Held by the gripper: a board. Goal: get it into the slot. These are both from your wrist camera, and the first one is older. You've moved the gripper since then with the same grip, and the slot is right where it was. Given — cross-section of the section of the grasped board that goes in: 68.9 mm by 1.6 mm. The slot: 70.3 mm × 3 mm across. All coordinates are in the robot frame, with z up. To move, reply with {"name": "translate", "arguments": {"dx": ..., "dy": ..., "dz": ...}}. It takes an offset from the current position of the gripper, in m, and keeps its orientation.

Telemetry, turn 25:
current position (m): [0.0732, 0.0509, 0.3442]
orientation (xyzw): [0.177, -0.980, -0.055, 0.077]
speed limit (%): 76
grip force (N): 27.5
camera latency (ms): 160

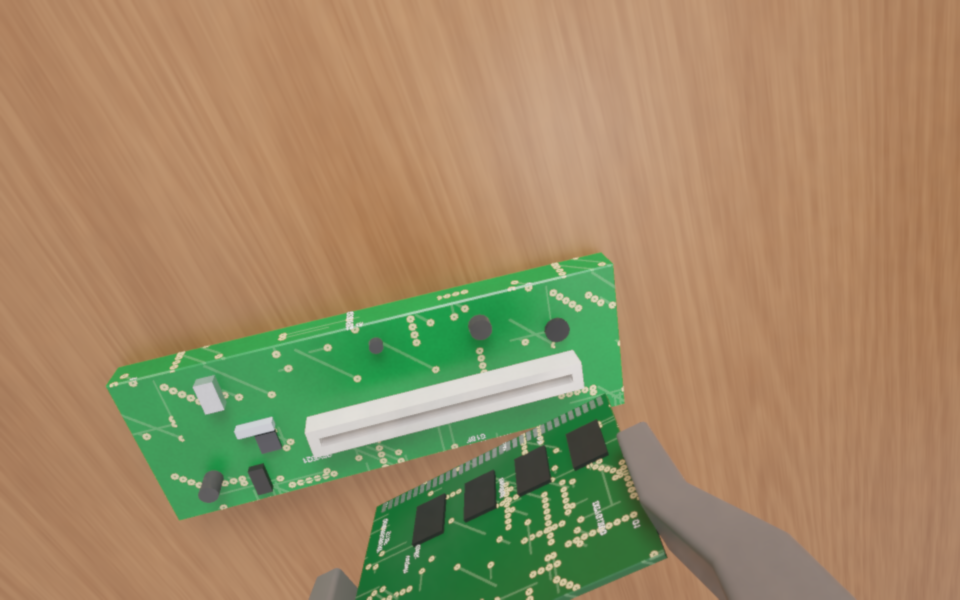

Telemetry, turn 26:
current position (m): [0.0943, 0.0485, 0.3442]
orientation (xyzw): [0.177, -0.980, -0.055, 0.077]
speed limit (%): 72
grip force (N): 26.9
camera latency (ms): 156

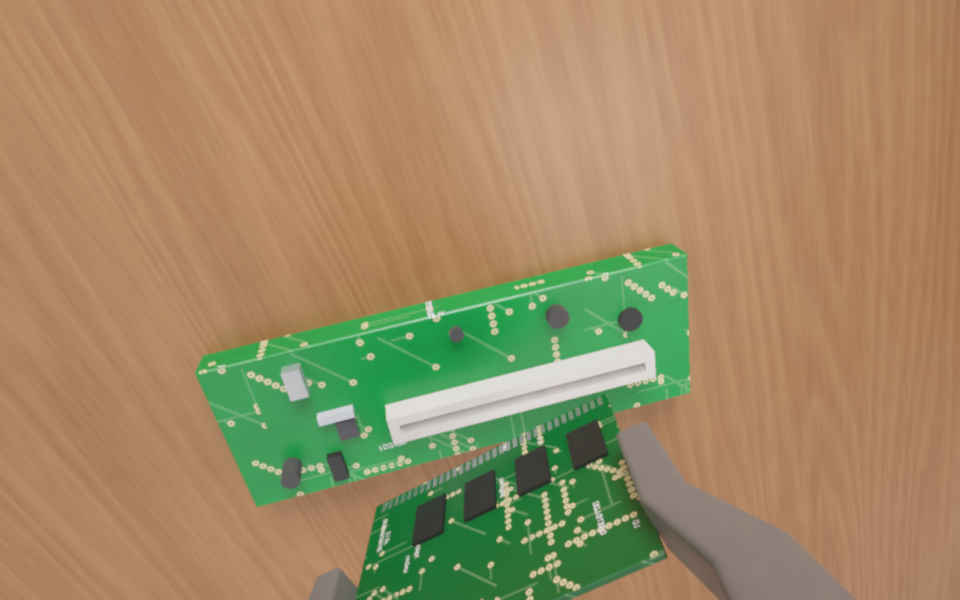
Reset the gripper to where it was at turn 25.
{"name": "translate", "arguments": {"dx": -0.0211, "dy": 0.0024, "dz": 0.0000}}

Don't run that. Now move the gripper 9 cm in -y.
{"name": "translate", "arguments": {"dx": 0.0000, "dy": -0.0900, "dz": 0.0000}}

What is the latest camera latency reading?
156 ms
